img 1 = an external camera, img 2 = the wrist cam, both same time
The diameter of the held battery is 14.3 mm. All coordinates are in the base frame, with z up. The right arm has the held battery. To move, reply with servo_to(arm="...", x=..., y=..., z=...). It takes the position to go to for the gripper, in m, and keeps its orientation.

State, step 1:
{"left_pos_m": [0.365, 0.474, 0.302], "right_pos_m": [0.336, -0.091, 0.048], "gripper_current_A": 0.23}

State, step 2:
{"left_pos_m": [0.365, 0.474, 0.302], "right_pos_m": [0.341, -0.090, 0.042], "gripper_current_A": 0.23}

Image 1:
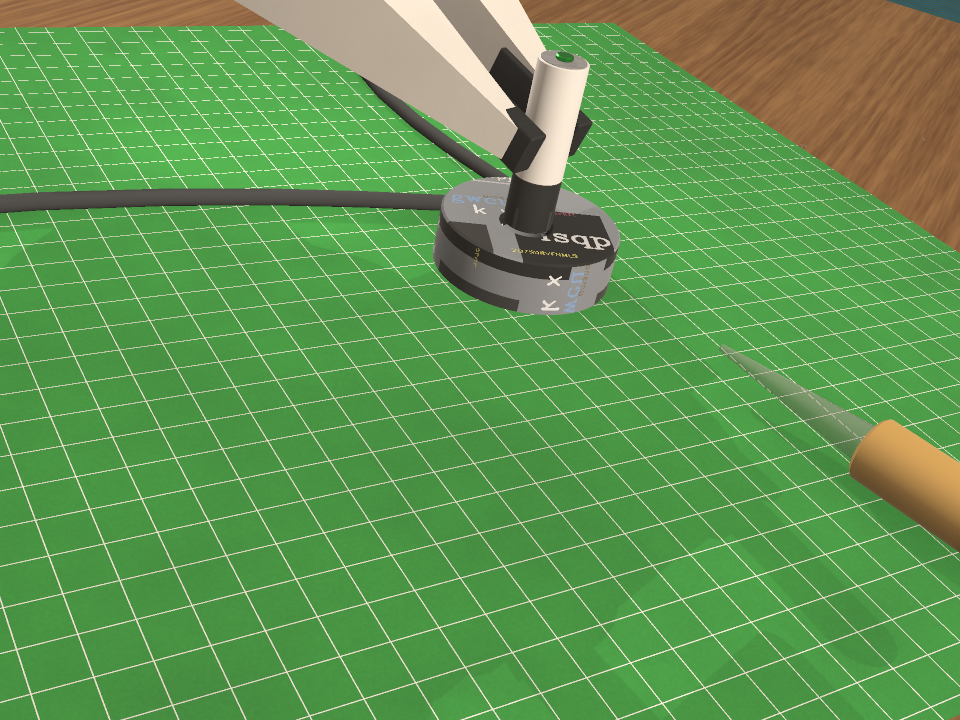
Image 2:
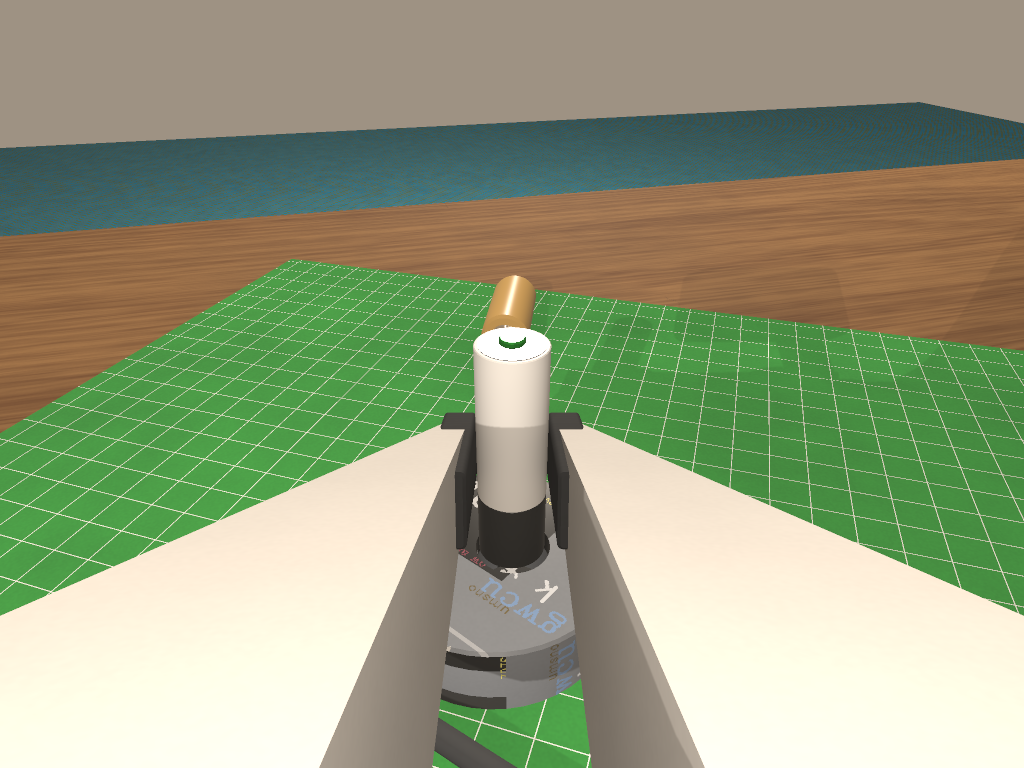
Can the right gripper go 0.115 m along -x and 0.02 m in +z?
servo_to(arm="right", x=0.226, y=-0.090, z=0.062)
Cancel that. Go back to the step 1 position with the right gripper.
servo_to(arm="right", x=0.336, y=-0.091, z=0.048)
